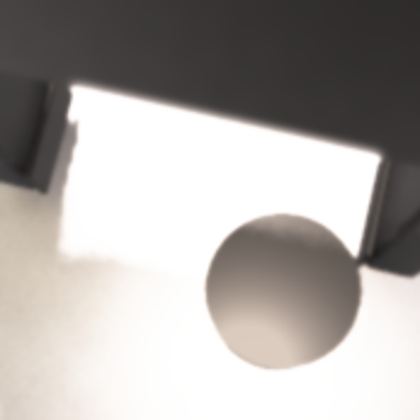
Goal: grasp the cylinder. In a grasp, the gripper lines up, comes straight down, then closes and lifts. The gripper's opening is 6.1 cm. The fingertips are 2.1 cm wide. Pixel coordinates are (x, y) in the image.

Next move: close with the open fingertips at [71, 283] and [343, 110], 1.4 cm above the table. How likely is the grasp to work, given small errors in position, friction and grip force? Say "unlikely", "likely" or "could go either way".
unlikely
